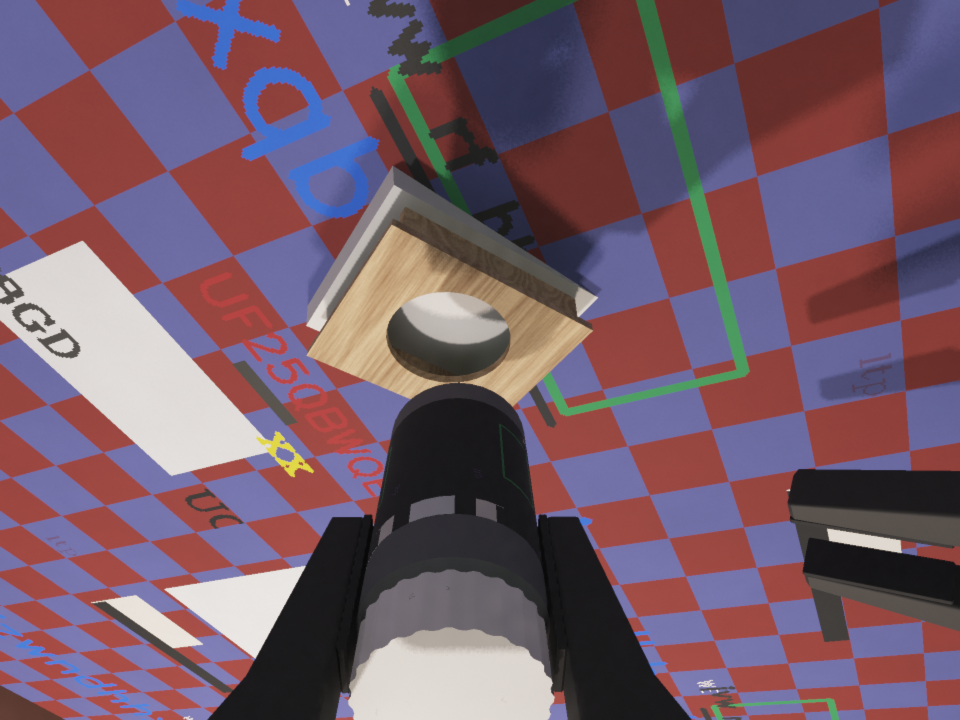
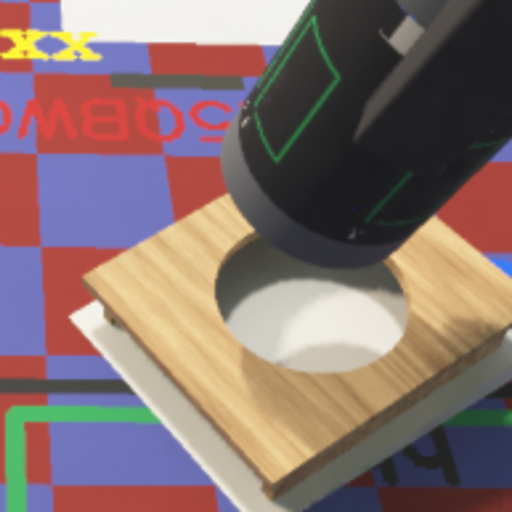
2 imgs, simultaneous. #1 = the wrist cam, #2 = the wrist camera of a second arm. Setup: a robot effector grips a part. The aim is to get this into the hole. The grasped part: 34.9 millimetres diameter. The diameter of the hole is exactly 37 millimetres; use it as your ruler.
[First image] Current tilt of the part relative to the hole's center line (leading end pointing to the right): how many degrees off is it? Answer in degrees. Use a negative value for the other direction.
0

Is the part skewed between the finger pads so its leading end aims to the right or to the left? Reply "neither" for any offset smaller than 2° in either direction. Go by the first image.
neither

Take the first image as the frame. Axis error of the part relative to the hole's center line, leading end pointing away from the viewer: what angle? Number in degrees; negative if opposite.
+19

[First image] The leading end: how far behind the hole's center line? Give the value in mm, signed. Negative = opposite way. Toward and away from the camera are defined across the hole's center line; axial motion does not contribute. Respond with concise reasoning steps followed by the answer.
The first image: leading end at (458, 436), hole at (448, 340)
The second image: leading end at (313, 184), hole at (311, 293)
Let g be the gap along the axis, d the offset away from the first image's camera, and s the offset to the right in the first image
s ≈ 4.3 mm
In the first image it looks 25.3 mm out along the axis: 0.69 g + 0.72 d - 0.01 s = 25.3
In the second image it looks -3.7 mm across the axis (right is positive): -0.99 d - 0.16 s = -3.7
Solving: g = 33.6 mm, d = 3.0 mm
Answer: +3.0
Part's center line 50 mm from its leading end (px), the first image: (454, 575)
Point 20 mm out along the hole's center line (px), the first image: (445, 390)
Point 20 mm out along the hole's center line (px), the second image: (327, 225)
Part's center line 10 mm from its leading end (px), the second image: (340, 151)
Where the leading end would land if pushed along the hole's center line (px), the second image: (288, 304)
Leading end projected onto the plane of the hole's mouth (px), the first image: (462, 348)
